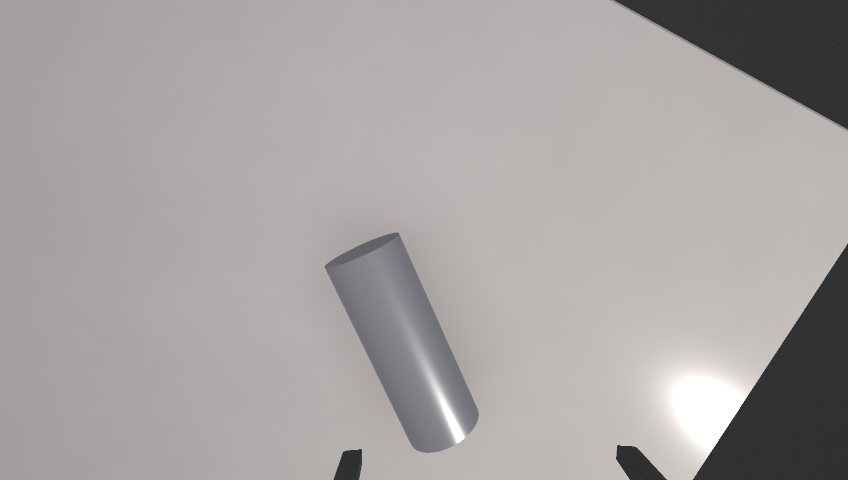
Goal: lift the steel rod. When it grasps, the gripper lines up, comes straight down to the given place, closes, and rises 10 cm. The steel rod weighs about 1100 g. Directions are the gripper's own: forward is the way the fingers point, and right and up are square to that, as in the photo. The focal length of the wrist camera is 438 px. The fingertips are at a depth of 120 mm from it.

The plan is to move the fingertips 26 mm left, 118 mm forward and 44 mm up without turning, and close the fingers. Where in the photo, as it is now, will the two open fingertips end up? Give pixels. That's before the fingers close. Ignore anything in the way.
(336, 228) and (471, 227)

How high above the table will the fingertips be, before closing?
14 mm

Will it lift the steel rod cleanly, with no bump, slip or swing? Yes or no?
No

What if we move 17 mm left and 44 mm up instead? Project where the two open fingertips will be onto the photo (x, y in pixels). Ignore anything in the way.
(288, 301) and (562, 299)
